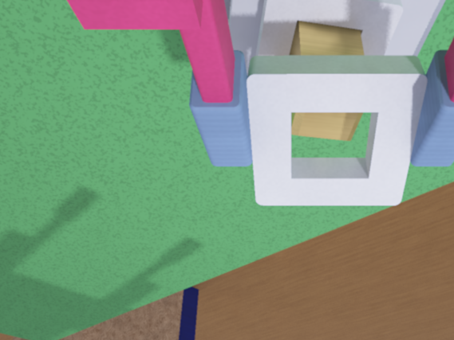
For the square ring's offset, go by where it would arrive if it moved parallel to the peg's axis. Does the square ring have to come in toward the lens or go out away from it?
out

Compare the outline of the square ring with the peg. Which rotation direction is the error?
Counterclockwise

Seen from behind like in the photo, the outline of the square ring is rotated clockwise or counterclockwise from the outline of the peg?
counterclockwise

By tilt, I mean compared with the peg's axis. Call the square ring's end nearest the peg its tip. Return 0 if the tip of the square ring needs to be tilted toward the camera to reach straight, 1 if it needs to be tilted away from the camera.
0

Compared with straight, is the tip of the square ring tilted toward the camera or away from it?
The tip is tilted 12° away from the camera.

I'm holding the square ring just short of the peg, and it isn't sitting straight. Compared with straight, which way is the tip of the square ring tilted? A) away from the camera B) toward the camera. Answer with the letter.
A
